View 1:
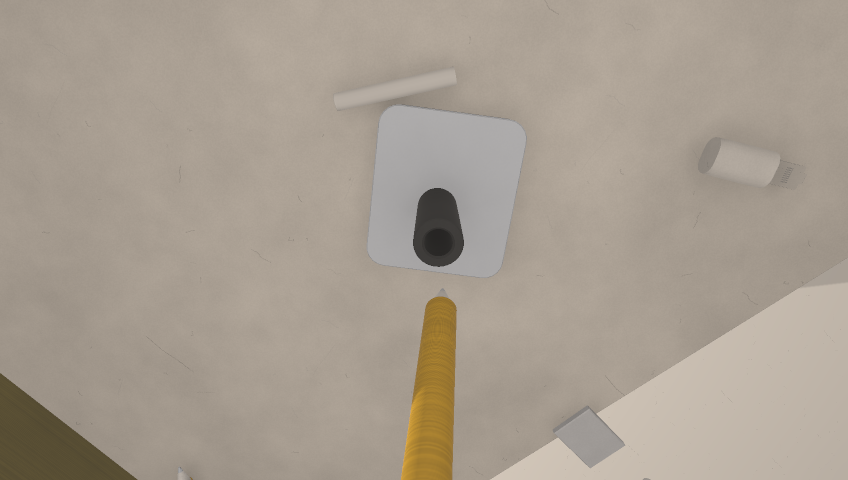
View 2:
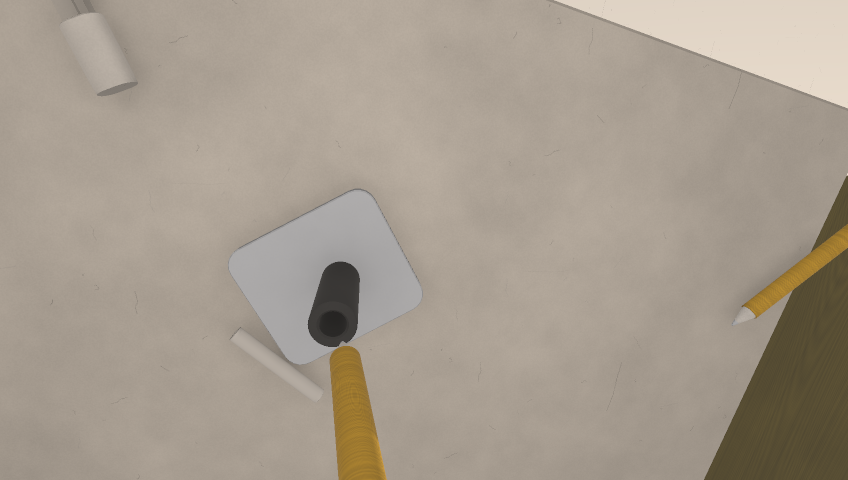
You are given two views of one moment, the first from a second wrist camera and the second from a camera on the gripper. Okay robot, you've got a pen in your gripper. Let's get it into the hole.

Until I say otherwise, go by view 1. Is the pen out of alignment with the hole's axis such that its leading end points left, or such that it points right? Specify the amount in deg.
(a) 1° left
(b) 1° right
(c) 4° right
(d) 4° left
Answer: c
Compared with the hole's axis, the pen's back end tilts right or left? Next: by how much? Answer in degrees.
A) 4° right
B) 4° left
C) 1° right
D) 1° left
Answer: B
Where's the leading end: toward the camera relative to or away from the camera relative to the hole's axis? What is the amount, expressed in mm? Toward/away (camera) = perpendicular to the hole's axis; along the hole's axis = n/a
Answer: 7.5 mm away
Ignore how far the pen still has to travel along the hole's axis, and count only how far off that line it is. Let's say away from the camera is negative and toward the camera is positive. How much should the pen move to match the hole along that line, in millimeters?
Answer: +7.5 mm
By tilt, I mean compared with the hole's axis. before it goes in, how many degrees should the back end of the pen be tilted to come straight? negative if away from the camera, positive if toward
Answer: +5°
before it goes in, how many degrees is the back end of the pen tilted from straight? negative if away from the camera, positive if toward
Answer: -5°
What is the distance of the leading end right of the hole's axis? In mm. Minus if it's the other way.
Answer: 0.8
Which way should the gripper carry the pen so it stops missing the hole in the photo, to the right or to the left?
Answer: It should carry it to the left.
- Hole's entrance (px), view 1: (438, 243)
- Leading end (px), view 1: (442, 289)
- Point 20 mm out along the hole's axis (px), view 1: (439, 262)
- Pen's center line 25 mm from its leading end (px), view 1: (439, 333)
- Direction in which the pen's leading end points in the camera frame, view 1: [0.08, -0.40, 0.91]
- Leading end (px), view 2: (342, 342)
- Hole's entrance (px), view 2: (332, 325)
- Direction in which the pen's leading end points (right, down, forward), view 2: [-0.23, -0.23, 0.95]
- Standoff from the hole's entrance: 26.5 mm
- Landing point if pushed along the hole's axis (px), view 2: (346, 312)
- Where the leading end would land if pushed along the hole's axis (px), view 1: (441, 261)
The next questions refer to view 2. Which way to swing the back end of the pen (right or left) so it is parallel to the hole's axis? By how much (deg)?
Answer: 6° left
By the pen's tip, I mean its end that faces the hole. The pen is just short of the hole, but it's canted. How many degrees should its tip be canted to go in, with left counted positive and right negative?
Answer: -6°
